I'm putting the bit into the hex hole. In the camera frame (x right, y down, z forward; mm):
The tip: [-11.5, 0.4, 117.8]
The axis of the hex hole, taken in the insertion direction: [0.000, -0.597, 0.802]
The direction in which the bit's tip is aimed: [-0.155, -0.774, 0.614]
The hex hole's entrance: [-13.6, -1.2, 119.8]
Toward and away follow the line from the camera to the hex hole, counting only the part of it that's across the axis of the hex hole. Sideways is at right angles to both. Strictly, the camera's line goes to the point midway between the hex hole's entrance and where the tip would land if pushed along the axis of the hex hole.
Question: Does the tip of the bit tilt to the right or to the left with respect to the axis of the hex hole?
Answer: Left
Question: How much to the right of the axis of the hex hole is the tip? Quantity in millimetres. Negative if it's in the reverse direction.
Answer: 2.1
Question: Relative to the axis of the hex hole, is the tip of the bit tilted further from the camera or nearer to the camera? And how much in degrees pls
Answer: Nearer, 13 deg
